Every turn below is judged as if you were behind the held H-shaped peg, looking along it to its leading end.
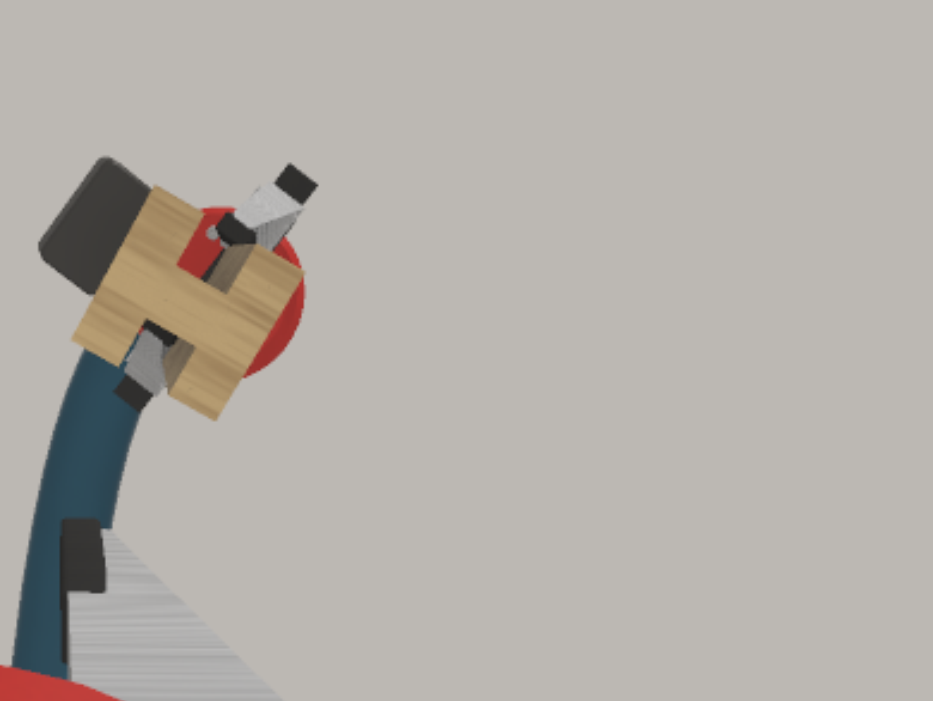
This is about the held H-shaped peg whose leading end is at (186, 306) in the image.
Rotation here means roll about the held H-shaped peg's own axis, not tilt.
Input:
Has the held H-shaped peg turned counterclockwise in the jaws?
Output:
No
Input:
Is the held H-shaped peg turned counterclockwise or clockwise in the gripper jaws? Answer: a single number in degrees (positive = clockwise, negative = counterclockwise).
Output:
8.1
